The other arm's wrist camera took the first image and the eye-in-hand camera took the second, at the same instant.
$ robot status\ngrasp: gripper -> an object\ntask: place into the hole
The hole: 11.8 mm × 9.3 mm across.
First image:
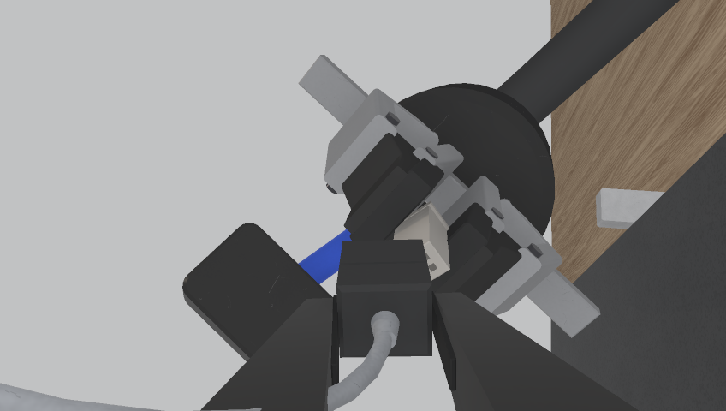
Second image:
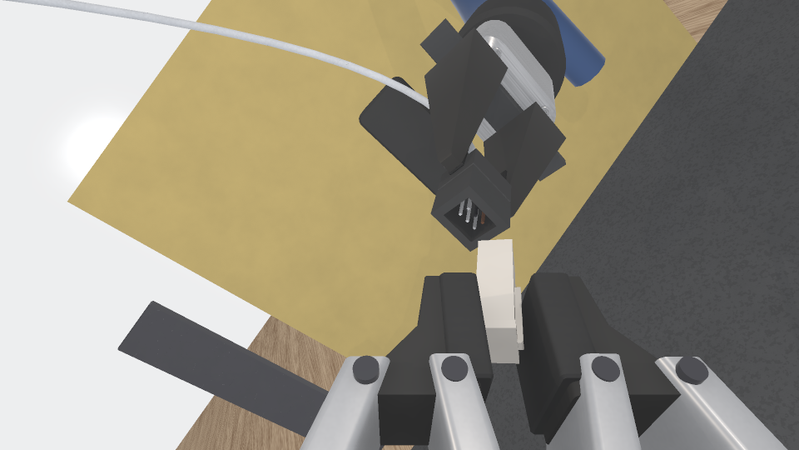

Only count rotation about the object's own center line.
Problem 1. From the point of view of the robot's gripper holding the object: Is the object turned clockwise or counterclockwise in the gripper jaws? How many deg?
Counterclockwise, 14 degrees
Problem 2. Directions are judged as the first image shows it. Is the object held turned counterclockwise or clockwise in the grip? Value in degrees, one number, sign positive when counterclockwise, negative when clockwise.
-14
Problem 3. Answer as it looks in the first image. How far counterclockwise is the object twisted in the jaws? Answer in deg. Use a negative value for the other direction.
-14
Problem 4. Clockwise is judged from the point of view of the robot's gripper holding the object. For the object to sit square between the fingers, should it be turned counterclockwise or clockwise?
Clockwise
